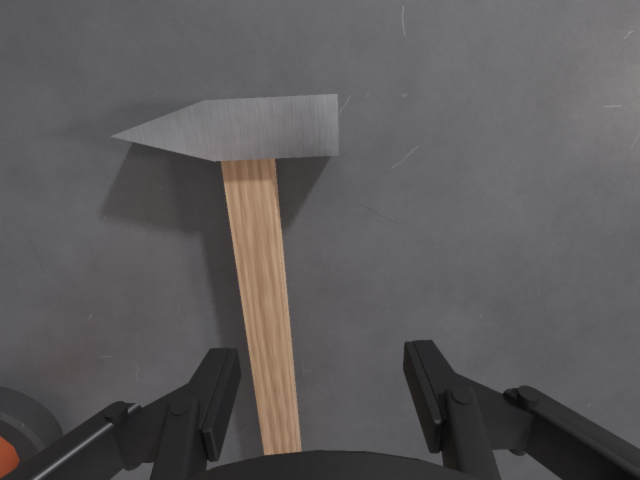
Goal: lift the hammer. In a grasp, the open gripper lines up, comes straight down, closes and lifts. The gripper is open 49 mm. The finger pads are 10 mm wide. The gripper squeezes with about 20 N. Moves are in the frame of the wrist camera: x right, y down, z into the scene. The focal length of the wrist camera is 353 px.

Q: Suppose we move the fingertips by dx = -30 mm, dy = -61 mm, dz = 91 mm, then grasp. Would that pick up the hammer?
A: Yes.

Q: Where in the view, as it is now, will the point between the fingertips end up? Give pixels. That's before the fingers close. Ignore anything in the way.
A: (267, 194)

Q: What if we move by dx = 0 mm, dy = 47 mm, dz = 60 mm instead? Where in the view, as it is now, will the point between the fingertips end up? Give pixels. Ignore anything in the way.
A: (320, 414)

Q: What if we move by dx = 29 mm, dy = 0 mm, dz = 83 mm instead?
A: (374, 306)

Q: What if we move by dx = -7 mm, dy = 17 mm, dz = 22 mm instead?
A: (302, 385)

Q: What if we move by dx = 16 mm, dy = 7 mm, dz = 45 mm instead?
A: (357, 339)

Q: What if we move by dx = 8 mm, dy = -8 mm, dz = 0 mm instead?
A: (348, 330)

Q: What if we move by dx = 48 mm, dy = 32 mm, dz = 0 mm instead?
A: (481, 465)

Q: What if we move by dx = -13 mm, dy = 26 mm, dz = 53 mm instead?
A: (291, 376)

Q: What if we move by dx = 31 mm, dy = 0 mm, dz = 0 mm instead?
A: (424, 358)
